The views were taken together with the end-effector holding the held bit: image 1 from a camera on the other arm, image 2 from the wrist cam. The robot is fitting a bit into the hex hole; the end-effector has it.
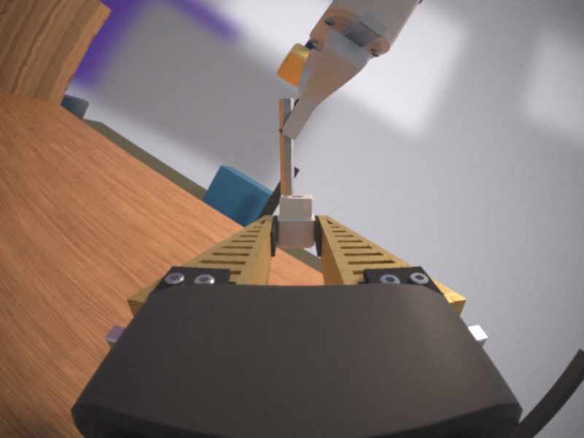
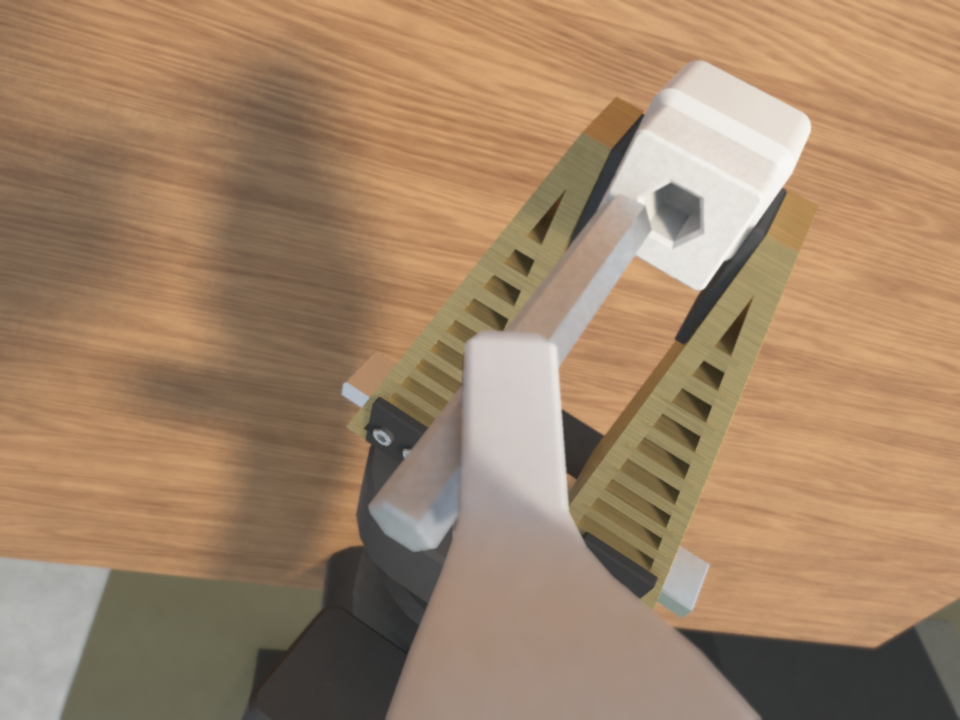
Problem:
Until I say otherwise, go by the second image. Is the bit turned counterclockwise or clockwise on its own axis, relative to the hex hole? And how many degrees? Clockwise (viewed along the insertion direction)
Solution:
7° counterclockwise

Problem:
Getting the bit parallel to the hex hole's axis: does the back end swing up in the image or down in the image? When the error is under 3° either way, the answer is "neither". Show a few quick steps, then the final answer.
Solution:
Tip at [627, 216]
30 mm back along its center line: [510, 377]
If it were straight, that would be at [525, 346]
The difference has a component of 38.5 px down in the image
At about 7.81 px/mm, that's 38.5 / 7.81 = 4.9 mm
Its back end leans asin(4.9 / 30) = 9° that way, so its tip points up in the image
So: up

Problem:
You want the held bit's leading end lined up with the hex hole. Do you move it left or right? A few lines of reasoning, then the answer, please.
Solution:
Tip at [627, 216], hex hole at [670, 214]
Gap along the axis ≈ 1.4 mm
Pushed straight in, it lands at [630, 211]
Its miss has a component of 39.9 px left
Scale that way ≈ 7.94 px/mm
Offset = 39.9 / 7.94 = 5.0 mm
So: right

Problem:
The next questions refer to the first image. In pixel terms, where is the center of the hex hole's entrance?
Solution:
[296, 196]

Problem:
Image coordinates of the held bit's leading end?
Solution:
[287, 194]

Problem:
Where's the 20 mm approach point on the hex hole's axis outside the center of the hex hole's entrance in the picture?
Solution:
[296, 159]

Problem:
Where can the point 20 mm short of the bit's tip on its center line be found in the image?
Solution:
[287, 156]

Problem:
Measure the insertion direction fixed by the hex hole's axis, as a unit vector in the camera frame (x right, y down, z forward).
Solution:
[0.00, 0.97, 0.23]

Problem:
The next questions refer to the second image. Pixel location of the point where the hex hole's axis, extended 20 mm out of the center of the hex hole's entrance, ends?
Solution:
[615, 295]

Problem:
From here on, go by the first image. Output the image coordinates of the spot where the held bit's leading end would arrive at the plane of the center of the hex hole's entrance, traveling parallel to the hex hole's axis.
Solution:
[287, 196]

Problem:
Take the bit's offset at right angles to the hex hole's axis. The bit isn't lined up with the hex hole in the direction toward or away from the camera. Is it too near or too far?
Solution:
Too near

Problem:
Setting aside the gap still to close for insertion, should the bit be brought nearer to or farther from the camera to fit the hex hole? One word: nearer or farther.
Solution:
farther
